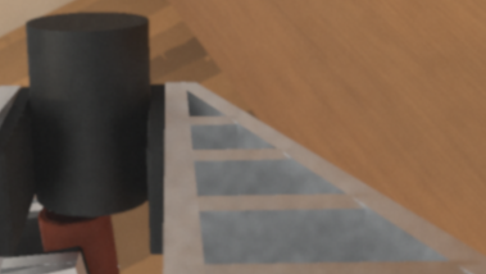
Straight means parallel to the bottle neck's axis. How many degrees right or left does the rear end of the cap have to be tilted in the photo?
6° left.

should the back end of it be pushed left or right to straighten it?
left

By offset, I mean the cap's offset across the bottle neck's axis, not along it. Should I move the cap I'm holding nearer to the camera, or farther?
I should move it farther.

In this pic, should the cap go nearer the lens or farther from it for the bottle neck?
Farther

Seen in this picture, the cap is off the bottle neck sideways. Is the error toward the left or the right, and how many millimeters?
Toward the right, 3.2 mm

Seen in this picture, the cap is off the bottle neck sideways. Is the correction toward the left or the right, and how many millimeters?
Toward the left, 3.2 mm

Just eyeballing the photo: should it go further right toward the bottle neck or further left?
It should go further left.

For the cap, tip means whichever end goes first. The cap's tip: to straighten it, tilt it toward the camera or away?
Away, by 2°.
